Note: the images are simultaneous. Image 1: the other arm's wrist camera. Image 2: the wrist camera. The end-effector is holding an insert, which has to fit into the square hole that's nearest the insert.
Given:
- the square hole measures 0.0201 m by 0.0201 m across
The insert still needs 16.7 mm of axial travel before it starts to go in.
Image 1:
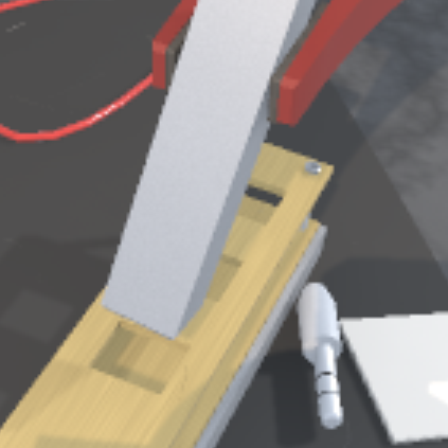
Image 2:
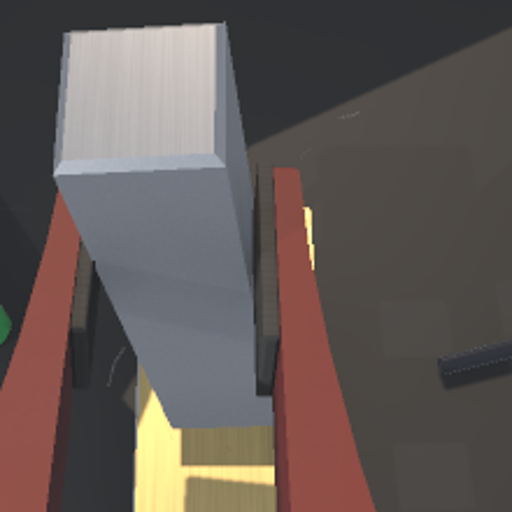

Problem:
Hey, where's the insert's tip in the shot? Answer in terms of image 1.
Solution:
[151, 309]
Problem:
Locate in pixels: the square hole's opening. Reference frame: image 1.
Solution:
[140, 356]
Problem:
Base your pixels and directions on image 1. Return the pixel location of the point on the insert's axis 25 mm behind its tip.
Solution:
[180, 223]
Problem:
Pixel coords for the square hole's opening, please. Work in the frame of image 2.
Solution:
[230, 423]
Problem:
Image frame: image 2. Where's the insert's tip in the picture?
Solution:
[224, 379]
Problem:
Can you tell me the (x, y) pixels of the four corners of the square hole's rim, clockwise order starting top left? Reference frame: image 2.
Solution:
[180, 381], [278, 381], [281, 466], [179, 467]
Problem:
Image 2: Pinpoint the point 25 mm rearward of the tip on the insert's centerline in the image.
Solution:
[210, 333]
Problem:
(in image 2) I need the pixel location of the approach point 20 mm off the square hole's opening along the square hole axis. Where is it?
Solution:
[230, 369]
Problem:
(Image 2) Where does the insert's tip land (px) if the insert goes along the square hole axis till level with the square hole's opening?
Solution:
[224, 423]
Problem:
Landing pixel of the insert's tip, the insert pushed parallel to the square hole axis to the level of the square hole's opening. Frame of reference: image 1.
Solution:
[144, 357]
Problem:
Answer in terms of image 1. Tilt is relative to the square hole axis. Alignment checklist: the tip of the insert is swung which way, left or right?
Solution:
left
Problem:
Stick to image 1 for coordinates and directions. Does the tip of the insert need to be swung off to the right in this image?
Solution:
Yes.
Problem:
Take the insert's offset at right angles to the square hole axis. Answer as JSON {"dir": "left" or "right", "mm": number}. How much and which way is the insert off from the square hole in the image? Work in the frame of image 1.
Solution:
{"dir": "right", "mm": 1}
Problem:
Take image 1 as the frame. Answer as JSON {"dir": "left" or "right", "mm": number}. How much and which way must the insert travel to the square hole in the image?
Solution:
{"dir": "left", "mm": 1}
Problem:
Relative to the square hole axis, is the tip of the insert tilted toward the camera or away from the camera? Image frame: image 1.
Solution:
Toward
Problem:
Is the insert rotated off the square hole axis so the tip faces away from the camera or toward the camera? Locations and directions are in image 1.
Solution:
Toward
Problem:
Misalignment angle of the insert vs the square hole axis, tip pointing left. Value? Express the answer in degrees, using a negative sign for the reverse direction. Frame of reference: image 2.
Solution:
-5
